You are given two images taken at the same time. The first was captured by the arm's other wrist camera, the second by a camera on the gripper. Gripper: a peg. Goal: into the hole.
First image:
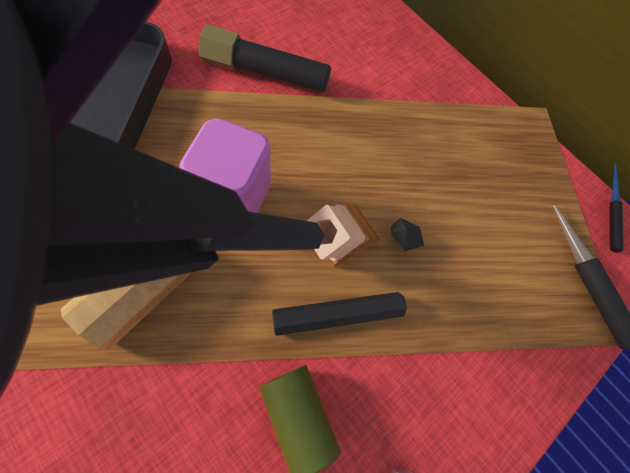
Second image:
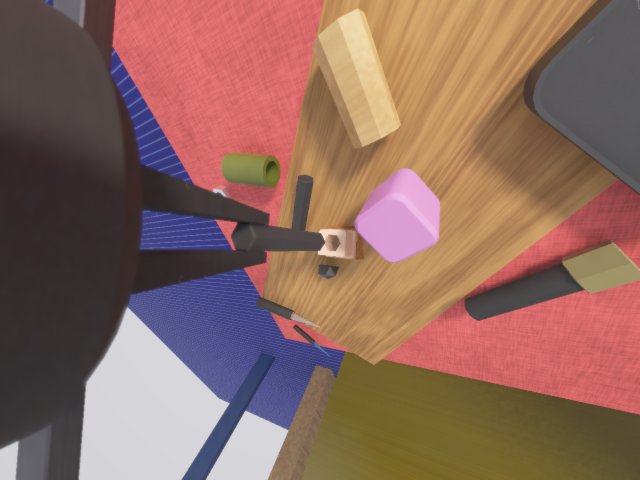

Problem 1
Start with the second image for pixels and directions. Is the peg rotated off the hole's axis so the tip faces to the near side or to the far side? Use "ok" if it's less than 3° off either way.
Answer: ok
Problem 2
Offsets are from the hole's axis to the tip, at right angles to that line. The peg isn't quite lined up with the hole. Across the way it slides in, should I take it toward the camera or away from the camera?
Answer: toward
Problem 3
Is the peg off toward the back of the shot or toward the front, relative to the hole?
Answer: Toward the back
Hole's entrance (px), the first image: [324, 232]
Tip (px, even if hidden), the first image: [311, 236]
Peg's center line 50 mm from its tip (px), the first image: [258, 232]
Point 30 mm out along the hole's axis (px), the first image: [301, 231]
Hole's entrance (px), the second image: [331, 242]
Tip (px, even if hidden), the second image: [316, 241]
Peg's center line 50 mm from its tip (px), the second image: [281, 239]
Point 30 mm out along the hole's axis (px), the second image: [316, 241]
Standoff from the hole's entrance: 22.1 mm
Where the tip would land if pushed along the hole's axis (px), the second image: [328, 242]
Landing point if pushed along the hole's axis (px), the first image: [327, 236]
